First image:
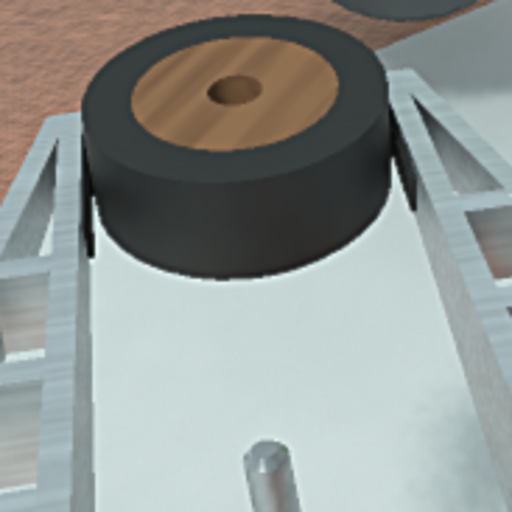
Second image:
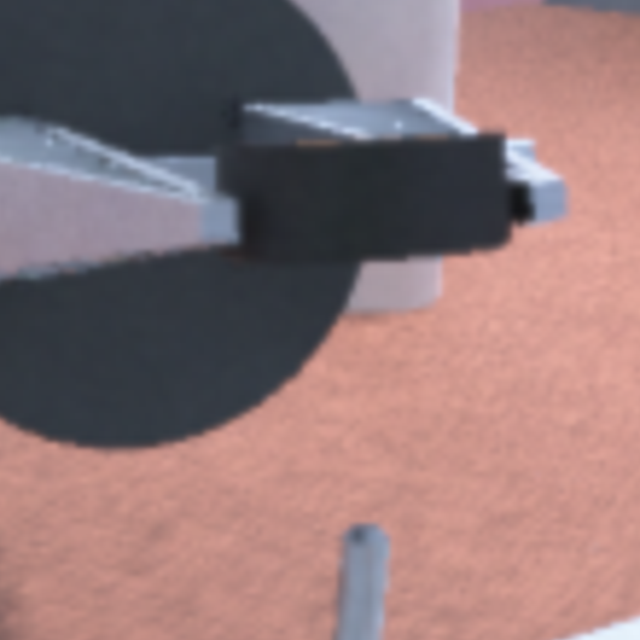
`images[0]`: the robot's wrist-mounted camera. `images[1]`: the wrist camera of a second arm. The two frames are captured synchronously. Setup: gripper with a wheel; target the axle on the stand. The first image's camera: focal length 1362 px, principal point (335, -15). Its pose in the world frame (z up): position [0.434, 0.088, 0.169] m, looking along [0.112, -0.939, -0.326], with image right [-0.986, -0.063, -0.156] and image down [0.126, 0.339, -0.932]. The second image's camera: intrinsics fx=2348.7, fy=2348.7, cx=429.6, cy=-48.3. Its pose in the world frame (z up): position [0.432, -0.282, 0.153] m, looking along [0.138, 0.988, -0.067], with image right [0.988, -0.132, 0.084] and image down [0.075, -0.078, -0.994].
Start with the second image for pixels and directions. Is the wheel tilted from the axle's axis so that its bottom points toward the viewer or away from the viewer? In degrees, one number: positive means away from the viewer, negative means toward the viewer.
-8

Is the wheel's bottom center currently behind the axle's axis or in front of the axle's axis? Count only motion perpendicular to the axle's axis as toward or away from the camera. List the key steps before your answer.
The second image: bottom at (365, 253), axle at (366, 526)
The first image: bottom at (245, 187), axle at (264, 448)
Let g be the gap along the axis, d the offset away from the second image's camera, and s the offset to the right in the second image
s ≈ -2.5 mm
In the second image it looks 27.9 mm out along the axis: 0.95 g + 0.3 d = 27.9
In the first image it looks 25.7 mm out along the axis: 0.8 g - 0.56 d + 0.22 s = 25.7
Solving: g = 30.4 mm, d = -3.4 mm
So: In front
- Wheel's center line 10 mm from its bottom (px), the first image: (236, 107)
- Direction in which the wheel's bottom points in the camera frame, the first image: [0.05, 0.88, 0.47]
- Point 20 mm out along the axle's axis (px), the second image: (381, 344)
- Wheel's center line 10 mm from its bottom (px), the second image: (361, 158)
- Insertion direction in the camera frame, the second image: [-0.08, 0.99, 0.07]
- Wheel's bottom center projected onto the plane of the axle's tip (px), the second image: (341, 535)
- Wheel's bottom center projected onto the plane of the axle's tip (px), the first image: (293, 428)

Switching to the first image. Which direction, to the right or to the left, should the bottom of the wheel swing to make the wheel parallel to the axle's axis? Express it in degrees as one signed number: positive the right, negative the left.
+4

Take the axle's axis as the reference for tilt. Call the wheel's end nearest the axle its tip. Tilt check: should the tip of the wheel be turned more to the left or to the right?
right
